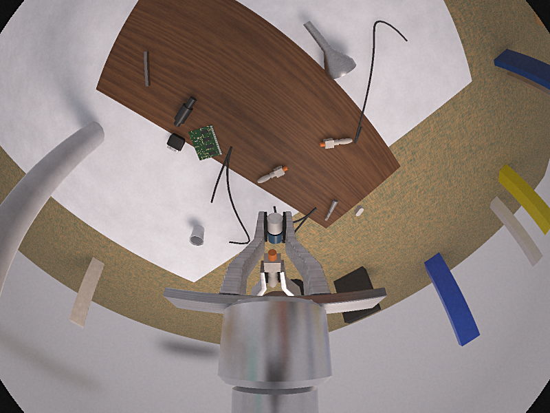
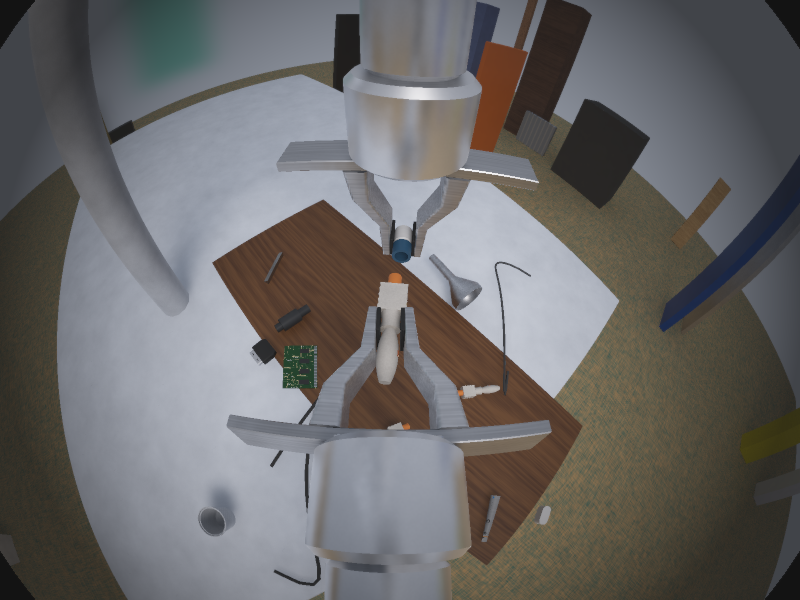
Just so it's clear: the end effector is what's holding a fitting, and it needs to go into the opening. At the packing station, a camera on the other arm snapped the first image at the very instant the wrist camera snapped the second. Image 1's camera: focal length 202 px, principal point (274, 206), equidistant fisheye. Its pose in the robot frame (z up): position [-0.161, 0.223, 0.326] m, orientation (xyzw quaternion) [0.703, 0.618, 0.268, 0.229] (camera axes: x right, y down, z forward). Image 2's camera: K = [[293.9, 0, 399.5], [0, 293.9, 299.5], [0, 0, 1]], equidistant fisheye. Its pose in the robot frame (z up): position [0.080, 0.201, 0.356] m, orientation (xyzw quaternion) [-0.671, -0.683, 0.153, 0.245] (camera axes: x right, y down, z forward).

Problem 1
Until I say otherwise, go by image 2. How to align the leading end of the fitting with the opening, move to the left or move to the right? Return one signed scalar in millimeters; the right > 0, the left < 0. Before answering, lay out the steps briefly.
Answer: Tip at (395, 276), opening at (401, 256)
Gap along the axis ≈ 17.0 mm
Pushed straight in, it lands at (397, 254)
Its miss has a component of 3.9 px to the left
Scale that way ≈ 1.65 px/mm
Offset = 3.9 / 1.65 = 2.4 mm
Final answer: 2.4
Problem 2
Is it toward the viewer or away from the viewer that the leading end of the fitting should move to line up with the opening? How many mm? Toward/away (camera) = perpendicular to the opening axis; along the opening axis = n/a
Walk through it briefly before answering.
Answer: Image 2: tip at (395, 276), opening at (401, 256)
Image 1: tip at (272, 252), opening at (274, 238)
Let g be the gap along the axis, d the offset away from image 2's camera, and s the offset to the right in image 2
s ≈ -2.4 mm
In image 2 it looks 11.7 mm out along the axis: 0.74 g + 0.67 d + 0.01 s = 11.7
In image 1 it looks 12.0 mm out along the axis: 0.65 g - 0.76 d - 0.02 s = 12.0
Solving: g = 17.0 mm, d = -1.2 mm
Final answer: 1.2 mm away
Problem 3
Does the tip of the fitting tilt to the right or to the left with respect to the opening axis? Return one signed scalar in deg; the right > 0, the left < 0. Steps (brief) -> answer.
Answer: Tip at (395, 276)
50 mm back along its center line: (387, 359)
If it were straight, that would be at (387, 359)
The difference has a component of 0.0 px to the right
At about 2.09 px/mm, that's 0.0 / 2.09 = 0.0 mm
Its back end leans asin(0.0 / 50) = 0° that way
Final answer: 0
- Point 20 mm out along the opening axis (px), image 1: (274, 253)
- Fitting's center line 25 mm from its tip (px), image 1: (272, 267)
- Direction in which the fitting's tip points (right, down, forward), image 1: [0.00, -0.76, -0.65]
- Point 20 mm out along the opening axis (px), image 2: (398, 282)
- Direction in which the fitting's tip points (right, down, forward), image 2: [0.07, -0.83, 0.55]
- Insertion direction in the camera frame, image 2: [0.07, -0.83, 0.55]
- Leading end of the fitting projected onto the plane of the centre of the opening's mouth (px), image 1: (272, 239)
